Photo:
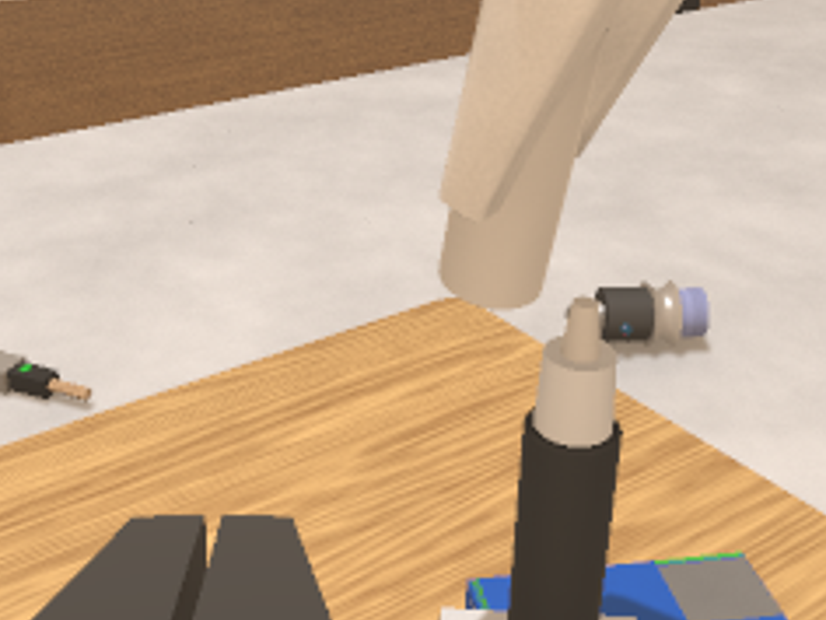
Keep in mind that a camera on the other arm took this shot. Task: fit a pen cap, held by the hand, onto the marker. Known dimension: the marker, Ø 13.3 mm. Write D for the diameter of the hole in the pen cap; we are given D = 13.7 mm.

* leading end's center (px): (490, 278)
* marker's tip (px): (585, 302)
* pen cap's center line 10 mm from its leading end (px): (501, 224)
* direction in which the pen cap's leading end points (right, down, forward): [-0.11, 0.82, 0.56]
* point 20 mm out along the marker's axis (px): (597, 186)
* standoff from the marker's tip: 7.1 mm
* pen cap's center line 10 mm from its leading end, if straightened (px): (493, 219)
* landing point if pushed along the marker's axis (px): (487, 319)
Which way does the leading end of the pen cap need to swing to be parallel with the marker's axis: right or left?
right
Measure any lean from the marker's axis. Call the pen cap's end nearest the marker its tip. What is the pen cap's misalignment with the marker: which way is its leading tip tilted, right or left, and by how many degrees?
Left, 7 degrees
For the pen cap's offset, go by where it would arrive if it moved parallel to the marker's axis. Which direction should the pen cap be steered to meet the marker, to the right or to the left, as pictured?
It should be steered to the right.
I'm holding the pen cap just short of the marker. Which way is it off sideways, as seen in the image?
Left.
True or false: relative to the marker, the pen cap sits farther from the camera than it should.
False
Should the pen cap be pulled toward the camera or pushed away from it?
pushed
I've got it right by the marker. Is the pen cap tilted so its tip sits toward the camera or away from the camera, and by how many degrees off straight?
Tip away from the camera, 8°
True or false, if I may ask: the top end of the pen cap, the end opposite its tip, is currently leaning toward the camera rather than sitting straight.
True
